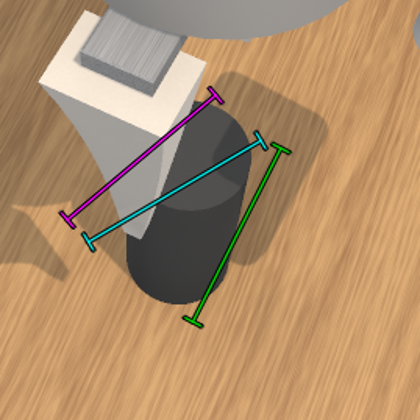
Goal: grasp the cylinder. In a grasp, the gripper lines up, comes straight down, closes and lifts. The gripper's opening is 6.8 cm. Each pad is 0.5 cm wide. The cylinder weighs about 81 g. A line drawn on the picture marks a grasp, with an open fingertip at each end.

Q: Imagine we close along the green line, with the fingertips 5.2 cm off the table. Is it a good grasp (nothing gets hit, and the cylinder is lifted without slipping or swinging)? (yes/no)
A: no
